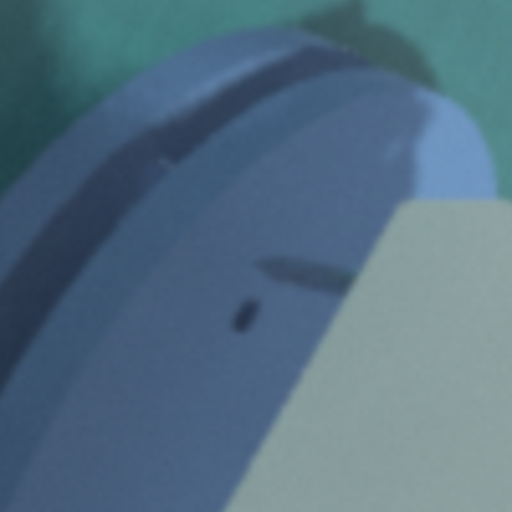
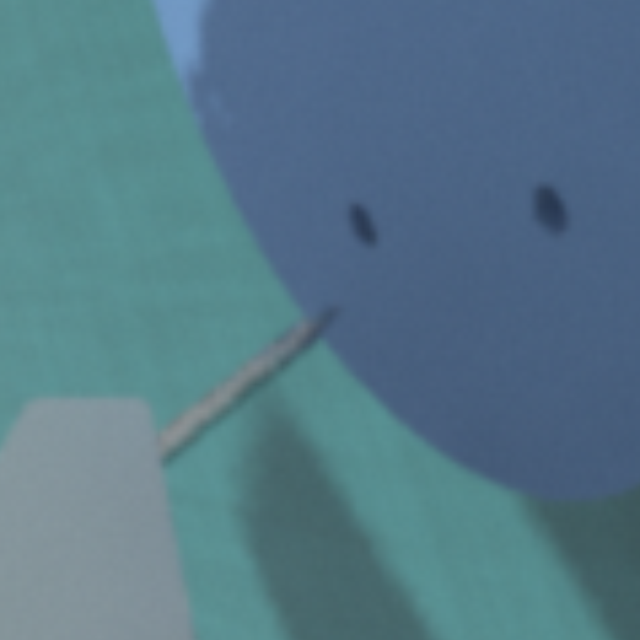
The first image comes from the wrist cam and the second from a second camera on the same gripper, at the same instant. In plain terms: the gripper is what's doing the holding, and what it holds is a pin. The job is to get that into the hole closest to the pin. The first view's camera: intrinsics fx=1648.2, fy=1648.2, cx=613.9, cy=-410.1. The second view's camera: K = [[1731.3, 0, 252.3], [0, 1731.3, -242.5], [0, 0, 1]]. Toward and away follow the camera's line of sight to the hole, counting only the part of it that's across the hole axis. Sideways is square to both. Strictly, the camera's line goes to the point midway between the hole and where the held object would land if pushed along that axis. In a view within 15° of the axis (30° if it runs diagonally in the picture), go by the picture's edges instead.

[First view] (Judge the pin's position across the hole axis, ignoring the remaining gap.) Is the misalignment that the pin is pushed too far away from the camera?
No
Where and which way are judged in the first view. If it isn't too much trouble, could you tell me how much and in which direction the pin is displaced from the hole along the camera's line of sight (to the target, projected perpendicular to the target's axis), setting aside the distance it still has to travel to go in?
5.9 mm toward the camera
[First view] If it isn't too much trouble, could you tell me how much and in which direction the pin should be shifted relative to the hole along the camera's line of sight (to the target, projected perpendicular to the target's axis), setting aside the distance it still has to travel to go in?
5.9 mm away from the camera
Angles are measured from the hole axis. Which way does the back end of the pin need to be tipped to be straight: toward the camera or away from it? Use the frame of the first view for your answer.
The back end needs to be tipped away from the camera.
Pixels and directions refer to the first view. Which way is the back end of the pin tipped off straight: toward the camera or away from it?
The back end is tipped toward the camera.
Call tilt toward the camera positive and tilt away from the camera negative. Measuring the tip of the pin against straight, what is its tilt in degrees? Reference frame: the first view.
-18.2°
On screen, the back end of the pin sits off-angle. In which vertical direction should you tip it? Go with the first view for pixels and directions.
Down
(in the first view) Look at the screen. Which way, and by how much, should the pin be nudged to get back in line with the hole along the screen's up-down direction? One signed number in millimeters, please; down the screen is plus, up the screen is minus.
+3.8 mm
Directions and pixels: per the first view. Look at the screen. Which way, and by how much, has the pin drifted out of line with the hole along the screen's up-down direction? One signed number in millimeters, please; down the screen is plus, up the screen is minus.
-3.8 mm
